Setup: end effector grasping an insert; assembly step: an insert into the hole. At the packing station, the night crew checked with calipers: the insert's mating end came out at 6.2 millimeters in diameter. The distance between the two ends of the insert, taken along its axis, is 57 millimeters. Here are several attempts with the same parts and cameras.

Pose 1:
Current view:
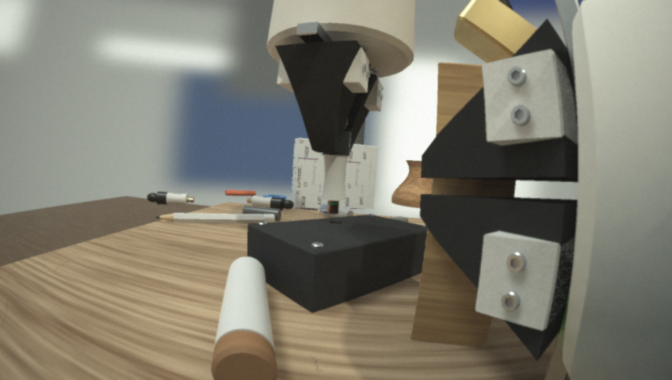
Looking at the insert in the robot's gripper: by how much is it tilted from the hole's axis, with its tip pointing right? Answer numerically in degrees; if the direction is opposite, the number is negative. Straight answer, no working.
1
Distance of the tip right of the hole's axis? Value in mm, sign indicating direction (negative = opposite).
-2
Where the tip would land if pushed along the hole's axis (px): (332, 222)
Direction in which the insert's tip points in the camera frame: [-0.05, 0.99, 0.14]

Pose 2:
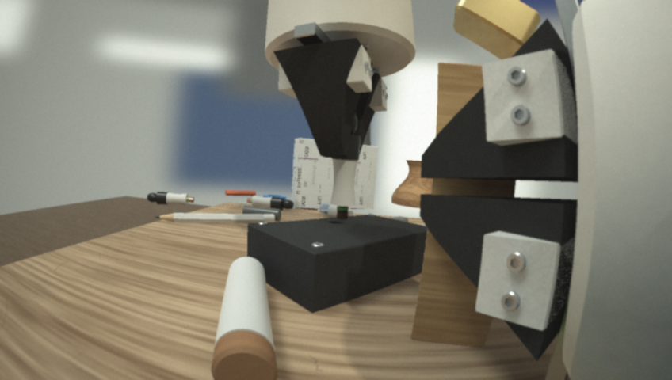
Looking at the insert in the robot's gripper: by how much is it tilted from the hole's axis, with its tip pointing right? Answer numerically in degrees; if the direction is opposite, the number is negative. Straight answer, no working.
1
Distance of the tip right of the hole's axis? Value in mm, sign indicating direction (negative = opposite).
3
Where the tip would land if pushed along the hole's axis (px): (341, 224)
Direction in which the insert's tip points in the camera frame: [-0.04, 0.99, 0.15]

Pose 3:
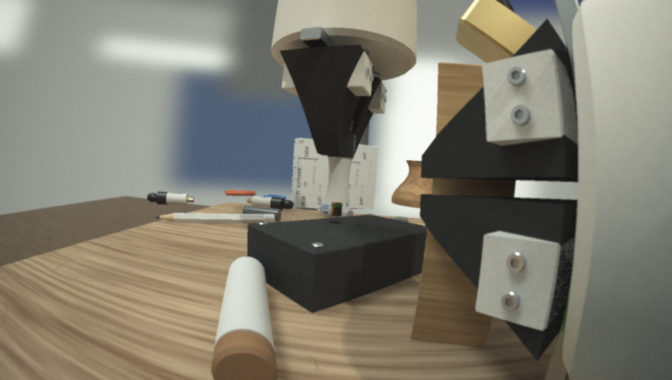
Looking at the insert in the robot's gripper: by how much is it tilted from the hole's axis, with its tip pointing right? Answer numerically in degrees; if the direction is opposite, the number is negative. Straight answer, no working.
0
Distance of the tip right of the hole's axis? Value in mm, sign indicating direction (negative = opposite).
0
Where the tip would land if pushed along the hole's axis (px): (335, 222)
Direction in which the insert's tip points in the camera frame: [-0.07, 0.99, 0.08]

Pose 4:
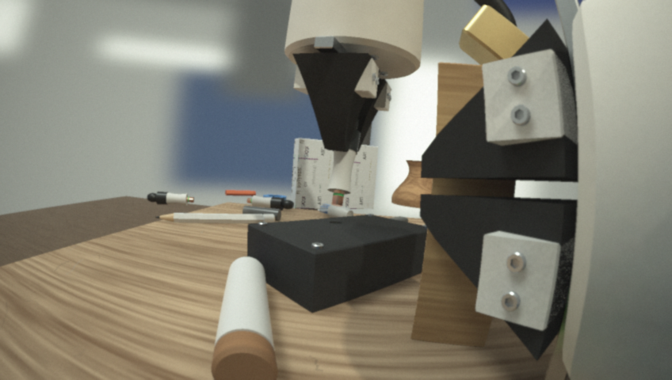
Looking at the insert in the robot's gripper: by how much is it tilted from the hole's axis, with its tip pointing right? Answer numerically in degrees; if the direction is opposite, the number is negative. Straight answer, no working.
-4
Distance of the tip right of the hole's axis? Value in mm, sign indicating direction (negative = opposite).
0
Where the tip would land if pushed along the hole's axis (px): (335, 221)
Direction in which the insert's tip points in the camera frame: [-0.15, 0.97, -0.20]

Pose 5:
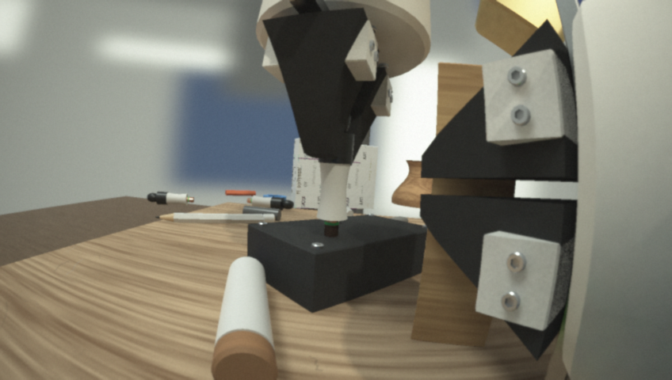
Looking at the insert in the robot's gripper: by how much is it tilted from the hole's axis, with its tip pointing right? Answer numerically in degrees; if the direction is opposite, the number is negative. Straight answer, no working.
1
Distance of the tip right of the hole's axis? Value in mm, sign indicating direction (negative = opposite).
-2
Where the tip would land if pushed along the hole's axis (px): (330, 236)
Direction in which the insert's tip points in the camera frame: [-0.06, 0.99, 0.12]

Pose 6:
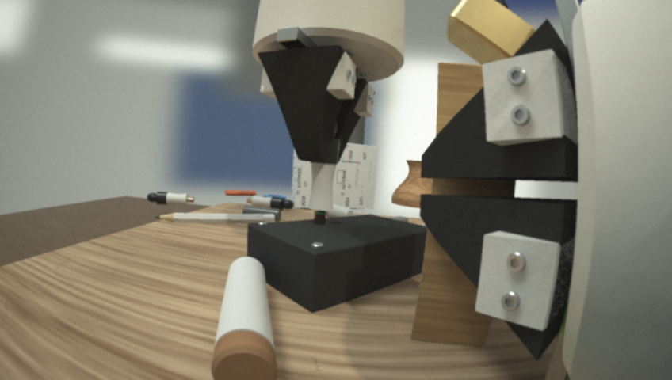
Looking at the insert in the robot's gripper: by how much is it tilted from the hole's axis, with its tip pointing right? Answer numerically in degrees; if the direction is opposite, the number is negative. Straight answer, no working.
0
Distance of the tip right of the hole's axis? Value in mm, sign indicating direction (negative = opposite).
-9
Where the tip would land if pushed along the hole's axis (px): (319, 223)
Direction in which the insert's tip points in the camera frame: [-0.07, 0.99, 0.08]

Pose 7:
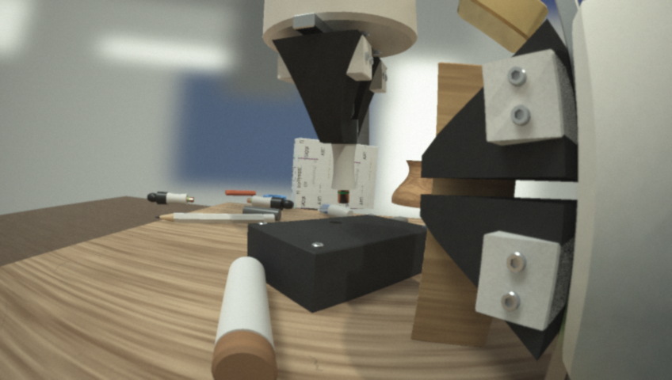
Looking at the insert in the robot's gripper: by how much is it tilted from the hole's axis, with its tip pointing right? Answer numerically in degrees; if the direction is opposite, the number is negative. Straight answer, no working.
4
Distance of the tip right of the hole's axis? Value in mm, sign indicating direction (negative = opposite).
3
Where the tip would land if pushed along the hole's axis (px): (341, 223)
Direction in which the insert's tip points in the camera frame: [0.00, 0.98, 0.19]

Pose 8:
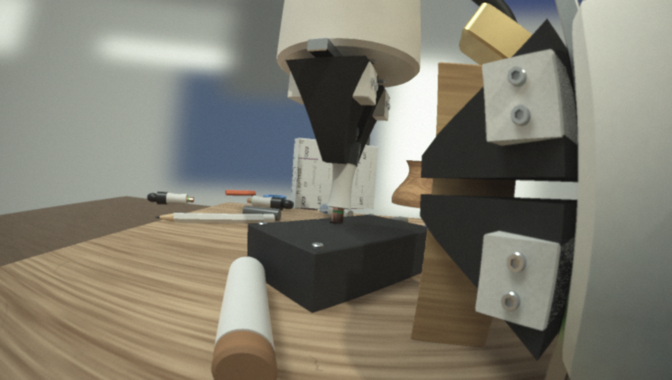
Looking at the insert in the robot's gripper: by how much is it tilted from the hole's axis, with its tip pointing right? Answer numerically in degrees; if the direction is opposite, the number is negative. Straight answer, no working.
-3
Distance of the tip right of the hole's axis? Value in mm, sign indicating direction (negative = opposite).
1
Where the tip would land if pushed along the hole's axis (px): (336, 223)
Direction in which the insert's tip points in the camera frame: [-0.13, 0.99, -0.10]
